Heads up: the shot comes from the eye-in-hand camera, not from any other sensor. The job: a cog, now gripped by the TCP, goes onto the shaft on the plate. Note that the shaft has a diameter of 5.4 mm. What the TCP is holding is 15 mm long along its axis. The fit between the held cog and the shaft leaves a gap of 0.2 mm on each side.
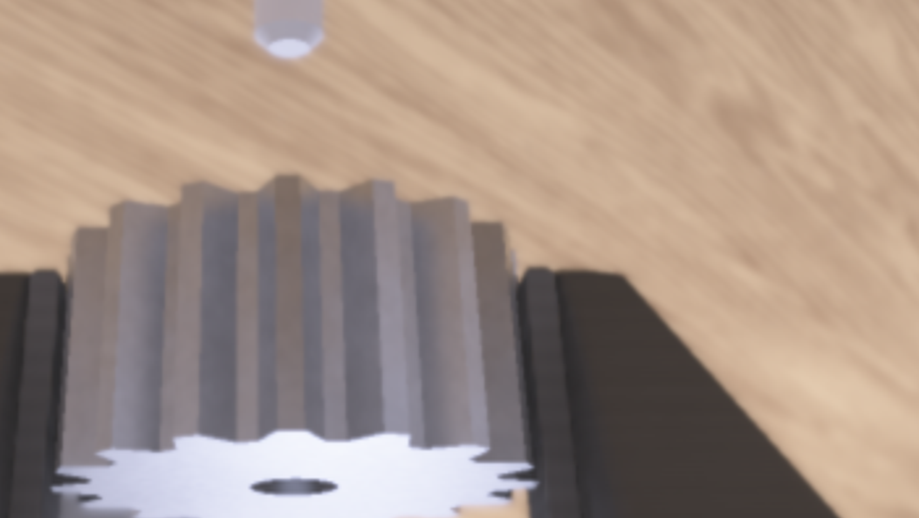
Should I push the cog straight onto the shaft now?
Yes. It's lined up and straight, so slide it straight on.
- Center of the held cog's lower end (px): (290, 256)
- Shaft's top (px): (289, 48)
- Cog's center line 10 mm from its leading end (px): (292, 404)
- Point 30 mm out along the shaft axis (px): (292, 464)
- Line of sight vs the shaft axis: 64°
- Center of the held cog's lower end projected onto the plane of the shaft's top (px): (289, 48)
